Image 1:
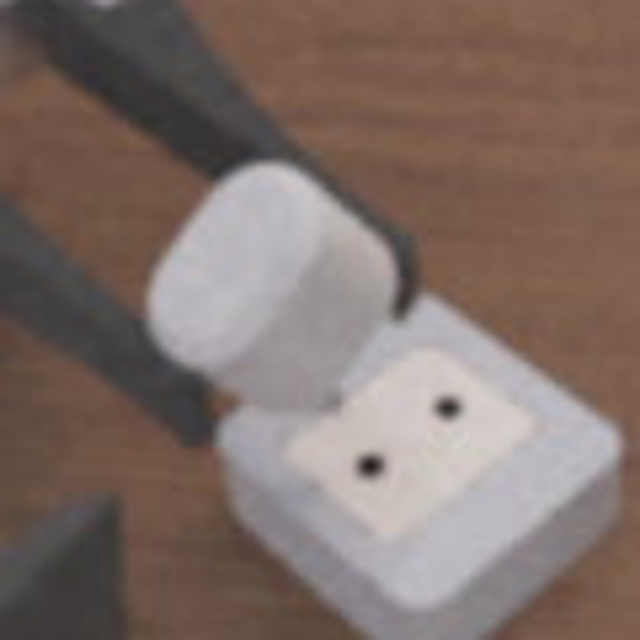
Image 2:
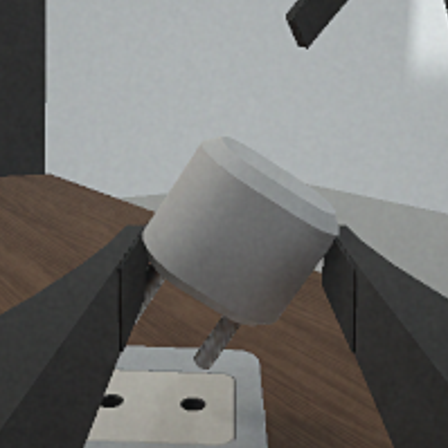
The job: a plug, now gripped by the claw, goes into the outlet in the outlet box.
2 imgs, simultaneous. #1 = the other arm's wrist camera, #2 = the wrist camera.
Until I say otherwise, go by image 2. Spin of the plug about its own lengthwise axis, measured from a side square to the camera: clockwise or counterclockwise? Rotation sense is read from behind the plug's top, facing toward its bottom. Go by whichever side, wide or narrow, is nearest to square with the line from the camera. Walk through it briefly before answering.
Across its bottom, its midline runs from (118, 314) to (208, 369)
Square to the camera, that would run from (120, 310) to (207, 373)
So it's rolled about 10° counterclockwise
Final answer: counterclockwise

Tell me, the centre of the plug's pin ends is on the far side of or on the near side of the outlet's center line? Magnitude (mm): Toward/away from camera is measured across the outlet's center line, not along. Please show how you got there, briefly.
Image 2: bottom at (163, 341), outlet at (151, 402)
Image 1: bottom at (368, 361), outlet at (410, 436)
Let g be the gap along the axis, d the offset away from image 2's camera, and s the offset to the right in image 2
s ≈ 2.3 mm
In image 2 it looks 12.1 mm out along the axis: 0.87 g + 0.49 d = 12.1
In image 1 it looks 13.4 mm out along the axis: 0.64 g - 0.53 d - 0.55 s = 13.4
Solving: g = 17.6 mm, d = -6.5 mm
Final answer: 6.5 mm to the near side

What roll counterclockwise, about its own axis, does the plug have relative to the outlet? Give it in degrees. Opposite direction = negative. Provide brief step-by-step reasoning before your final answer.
Across its bottom, its midline runs from (118, 314) to (208, 369)
Matched to the outlet, that would run from (118, 314) to (208, 369)
So it's rolled about 0°
Final answer: 0

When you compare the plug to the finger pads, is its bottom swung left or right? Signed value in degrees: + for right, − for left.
-33

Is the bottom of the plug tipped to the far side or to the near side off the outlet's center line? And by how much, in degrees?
9° to the far side

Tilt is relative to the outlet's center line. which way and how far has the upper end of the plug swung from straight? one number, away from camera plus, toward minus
-9°
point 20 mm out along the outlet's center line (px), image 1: (404, 361)
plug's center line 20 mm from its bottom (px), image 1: (307, 317)
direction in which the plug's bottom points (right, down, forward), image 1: [0.45, 0.37, 0.81]
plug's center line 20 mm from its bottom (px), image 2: (213, 269)
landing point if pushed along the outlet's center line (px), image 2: (161, 417)
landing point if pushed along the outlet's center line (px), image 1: (374, 427)
